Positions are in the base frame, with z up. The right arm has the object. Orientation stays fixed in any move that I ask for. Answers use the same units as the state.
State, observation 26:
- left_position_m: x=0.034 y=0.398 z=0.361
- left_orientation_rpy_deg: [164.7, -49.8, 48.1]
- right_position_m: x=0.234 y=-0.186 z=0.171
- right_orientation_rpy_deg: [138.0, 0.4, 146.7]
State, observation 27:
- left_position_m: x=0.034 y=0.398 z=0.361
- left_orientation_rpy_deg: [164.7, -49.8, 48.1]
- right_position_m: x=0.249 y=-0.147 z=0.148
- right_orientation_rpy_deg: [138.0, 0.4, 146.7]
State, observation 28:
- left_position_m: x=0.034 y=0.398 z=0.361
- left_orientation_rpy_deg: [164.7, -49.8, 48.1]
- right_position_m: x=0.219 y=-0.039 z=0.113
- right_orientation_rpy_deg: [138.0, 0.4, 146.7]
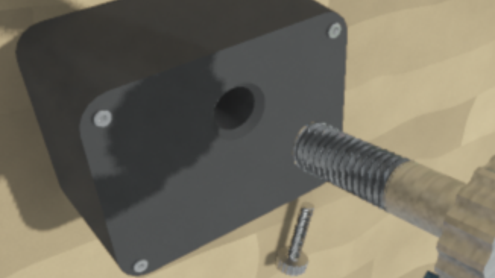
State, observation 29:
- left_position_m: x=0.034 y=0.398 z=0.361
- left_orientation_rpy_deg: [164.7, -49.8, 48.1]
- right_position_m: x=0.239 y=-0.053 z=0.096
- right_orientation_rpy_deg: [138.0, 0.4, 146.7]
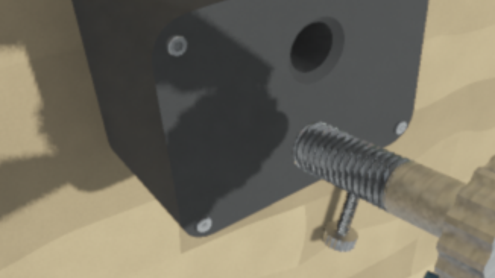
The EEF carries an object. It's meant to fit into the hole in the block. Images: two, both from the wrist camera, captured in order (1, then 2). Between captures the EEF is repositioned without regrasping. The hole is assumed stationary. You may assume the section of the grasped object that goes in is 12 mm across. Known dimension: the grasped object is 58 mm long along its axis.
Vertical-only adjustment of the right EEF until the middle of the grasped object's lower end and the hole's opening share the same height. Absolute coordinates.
x=0.239 y=-0.053 z=0.084

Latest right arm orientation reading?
[138.0, 0.4, 146.7]
